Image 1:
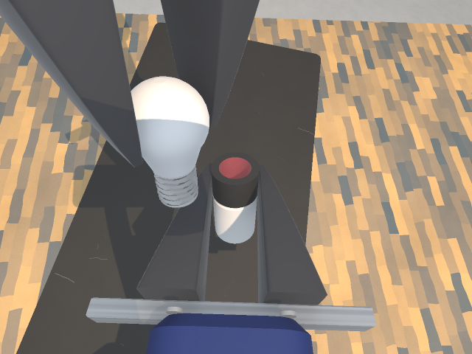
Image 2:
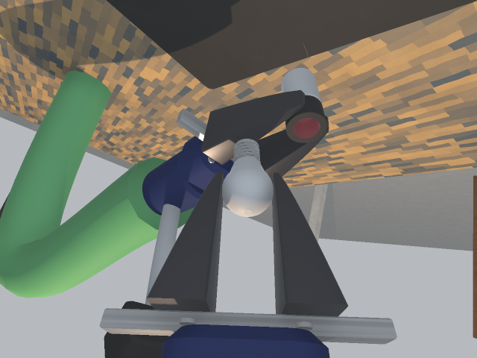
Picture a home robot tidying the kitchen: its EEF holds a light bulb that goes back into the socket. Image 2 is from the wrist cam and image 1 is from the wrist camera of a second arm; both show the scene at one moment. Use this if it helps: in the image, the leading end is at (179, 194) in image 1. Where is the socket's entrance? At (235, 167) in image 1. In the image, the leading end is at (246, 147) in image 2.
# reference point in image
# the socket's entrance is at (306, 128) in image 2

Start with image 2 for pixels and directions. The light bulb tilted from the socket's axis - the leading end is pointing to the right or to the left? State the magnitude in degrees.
left, 2°
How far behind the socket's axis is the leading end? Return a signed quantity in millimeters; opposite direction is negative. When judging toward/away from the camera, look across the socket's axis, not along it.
0.1
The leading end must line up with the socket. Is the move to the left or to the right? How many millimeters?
right, 32.6 mm
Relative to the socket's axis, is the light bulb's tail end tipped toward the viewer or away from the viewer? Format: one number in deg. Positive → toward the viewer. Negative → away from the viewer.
1
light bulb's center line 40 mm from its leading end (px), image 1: (160, 85)
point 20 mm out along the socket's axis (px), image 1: (235, 130)
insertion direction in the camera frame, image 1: [0.00, 0.73, 0.68]
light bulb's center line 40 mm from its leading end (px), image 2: (248, 209)
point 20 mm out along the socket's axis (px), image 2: (311, 154)
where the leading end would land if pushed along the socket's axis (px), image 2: (246, 134)
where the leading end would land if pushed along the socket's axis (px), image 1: (182, 213)
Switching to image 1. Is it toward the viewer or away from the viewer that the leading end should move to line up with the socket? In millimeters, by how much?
away, 23.4 mm
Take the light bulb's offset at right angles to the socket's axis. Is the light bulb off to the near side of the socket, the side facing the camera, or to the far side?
near
